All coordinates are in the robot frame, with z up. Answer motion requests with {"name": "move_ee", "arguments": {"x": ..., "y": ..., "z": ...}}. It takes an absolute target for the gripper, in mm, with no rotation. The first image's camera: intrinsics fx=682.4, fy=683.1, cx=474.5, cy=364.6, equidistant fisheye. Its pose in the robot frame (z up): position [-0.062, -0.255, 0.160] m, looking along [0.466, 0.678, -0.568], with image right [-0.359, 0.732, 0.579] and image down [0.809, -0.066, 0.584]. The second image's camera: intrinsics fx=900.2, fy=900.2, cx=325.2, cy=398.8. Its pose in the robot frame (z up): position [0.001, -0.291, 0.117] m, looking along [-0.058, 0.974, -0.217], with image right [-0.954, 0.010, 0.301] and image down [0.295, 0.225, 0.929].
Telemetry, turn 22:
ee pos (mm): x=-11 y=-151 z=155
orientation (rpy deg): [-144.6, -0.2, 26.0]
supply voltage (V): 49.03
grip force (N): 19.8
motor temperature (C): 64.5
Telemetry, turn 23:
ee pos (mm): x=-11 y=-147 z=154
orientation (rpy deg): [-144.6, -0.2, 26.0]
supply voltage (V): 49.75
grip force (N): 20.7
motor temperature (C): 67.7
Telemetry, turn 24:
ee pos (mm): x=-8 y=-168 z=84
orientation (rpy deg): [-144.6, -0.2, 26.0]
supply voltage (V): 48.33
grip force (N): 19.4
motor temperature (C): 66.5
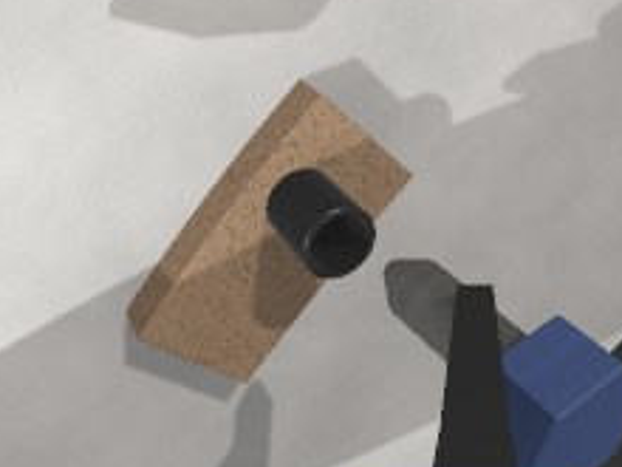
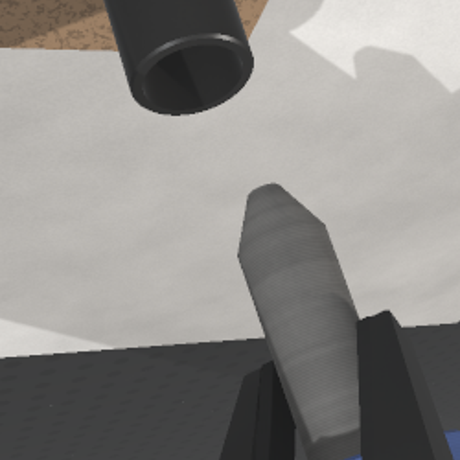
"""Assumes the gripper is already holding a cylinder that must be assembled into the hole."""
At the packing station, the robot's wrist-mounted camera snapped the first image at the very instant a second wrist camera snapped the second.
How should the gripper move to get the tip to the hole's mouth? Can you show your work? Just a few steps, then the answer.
Now at x=-8 y=-168 z=84
Move by x=5 y=-1 z=-20
x: -8 + 5 = -3
y: -168 - 1 = -169
z: 84 - 20 = 64
Final answer: {"name": "move_ee", "arguments": {"x": -3, "y": -169, "z": 64}}

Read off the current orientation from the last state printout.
[-144.6, -0.2, 26.0]
